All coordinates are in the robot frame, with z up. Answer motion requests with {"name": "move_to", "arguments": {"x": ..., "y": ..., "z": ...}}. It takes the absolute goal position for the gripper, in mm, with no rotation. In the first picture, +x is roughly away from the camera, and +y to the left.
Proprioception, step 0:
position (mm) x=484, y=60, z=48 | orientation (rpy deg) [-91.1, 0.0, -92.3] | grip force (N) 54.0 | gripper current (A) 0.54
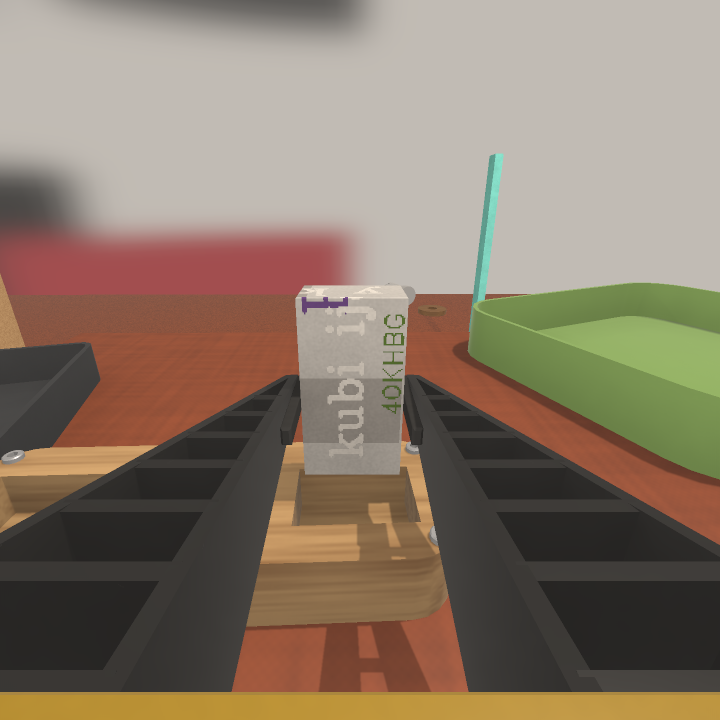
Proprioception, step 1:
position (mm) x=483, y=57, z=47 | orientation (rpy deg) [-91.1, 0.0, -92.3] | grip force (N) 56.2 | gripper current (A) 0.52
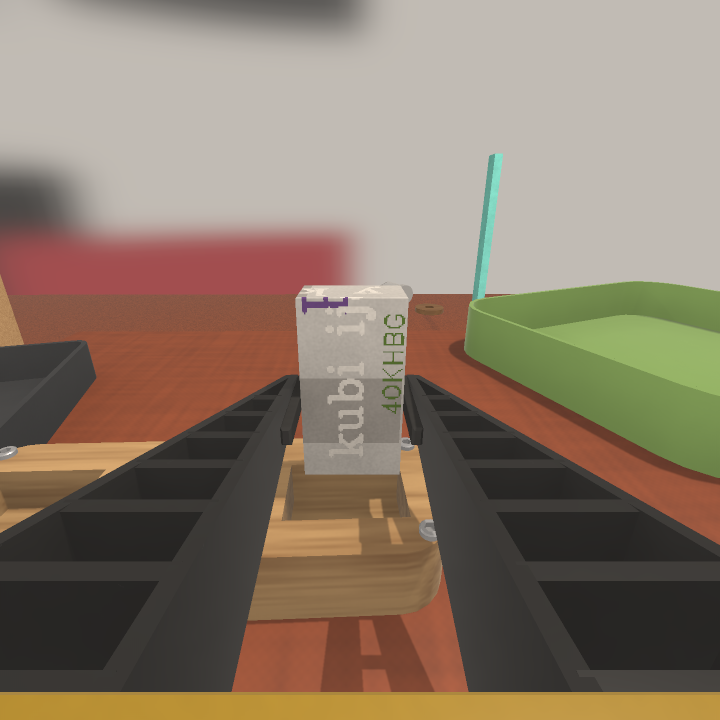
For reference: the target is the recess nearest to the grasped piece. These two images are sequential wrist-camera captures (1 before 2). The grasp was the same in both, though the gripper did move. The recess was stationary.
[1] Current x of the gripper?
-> 483 mm

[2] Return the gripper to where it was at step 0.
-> {"name": "move_to", "arguments": {"x": 484, "y": 60, "z": 48}}

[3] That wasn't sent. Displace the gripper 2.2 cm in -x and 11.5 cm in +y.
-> {"name": "move_to", "arguments": {"x": 461, "y": 172, "z": 47}}
